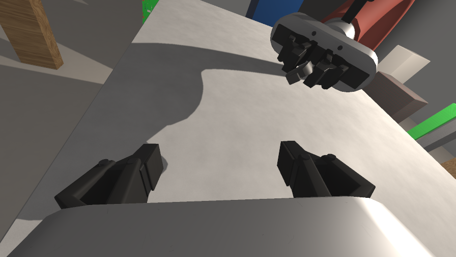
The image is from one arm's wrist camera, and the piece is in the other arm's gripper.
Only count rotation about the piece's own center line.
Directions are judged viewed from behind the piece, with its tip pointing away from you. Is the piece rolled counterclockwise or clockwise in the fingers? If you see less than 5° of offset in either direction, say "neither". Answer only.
counterclockwise

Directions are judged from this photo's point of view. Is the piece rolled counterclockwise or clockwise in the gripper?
clockwise
